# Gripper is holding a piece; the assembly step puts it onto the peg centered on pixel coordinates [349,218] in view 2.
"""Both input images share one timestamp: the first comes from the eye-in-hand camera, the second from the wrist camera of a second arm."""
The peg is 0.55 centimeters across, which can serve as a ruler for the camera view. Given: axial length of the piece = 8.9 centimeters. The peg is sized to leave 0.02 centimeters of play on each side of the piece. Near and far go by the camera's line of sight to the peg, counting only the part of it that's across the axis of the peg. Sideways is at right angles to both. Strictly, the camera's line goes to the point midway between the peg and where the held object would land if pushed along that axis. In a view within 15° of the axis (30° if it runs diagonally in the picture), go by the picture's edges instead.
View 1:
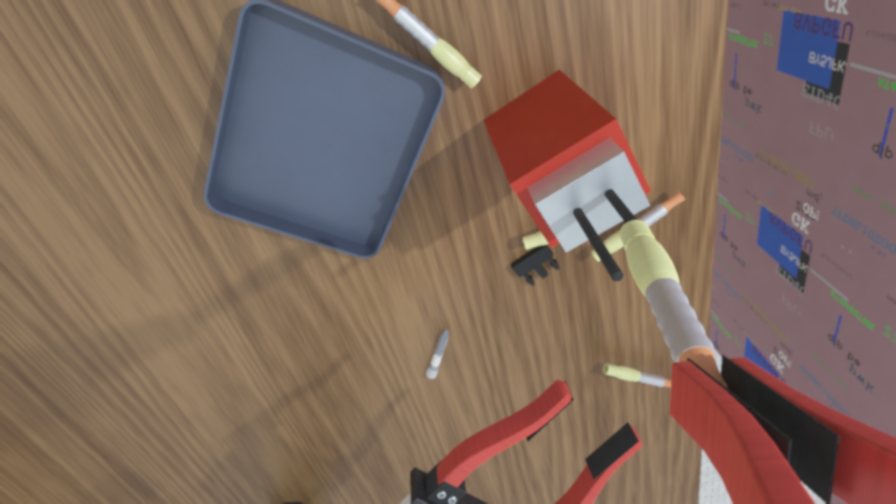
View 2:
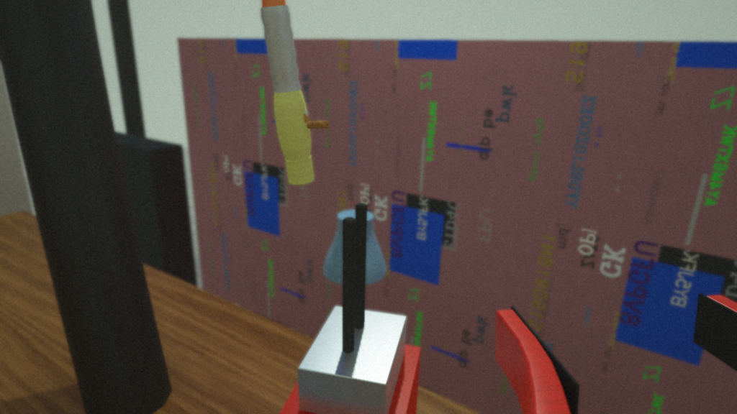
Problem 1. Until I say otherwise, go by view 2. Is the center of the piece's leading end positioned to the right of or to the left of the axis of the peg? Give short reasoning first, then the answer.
Leading end at [301, 180], peg at [349, 218]
Gap along the axis ≈ 10.3 mm
Pushed straight on, it lands at [302, 202]
Its miss has a component of 47.0 px left
Scale that way ≈ 2.31 px/mm
Offset = 47.0 / 2.31 = 20.3 mm
=> left
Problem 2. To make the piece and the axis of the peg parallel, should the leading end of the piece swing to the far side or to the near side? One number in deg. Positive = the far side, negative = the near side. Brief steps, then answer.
If it were straight, the piece would be seen about 74° from end-on
It's seen about 70° from end-on
Its rear end leans 74 - 70 = 4° to the near side, so its leading end points to the far side
=> -4
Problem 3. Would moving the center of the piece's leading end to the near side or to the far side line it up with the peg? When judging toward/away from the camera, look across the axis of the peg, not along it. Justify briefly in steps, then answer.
View 2: leading end at [301, 180], peg at [349, 218]
View 1: leading end at [634, 232], peg at [618, 277]
Let g be the gap along the axis, d the offset away from view 2's camera, and s the offset to the right in view 2
s ≈ -20.3 mm
In view 2 it looks 16.8 mm out along the axis: 0.94 g + 0.35 d + 0.02 s = 16.8
In view 1 it looks 14.5 mm across the axis (right is positive): 0.95 d + 0.31 s = 14.5
Solving: g = 10.2 mm, d = 21.9 mm
=> near side
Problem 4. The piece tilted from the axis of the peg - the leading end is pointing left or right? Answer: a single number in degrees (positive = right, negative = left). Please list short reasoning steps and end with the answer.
Leading end at [301, 180]
50 mm back along its center line: [283, 65]
If it were straight, that would be at [298, 64]
The difference has a component of 14.7 px left
At about 2.47 px/mm, that's 14.7 / 2.47 = 6.0 mm
Its rear end leans asin(6.0 / 50) = 7° that way, so its leading end points right
=> 7
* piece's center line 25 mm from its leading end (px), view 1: [650, 266]
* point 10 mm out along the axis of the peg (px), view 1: [626, 290]
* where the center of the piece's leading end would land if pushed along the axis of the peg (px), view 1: [624, 220]
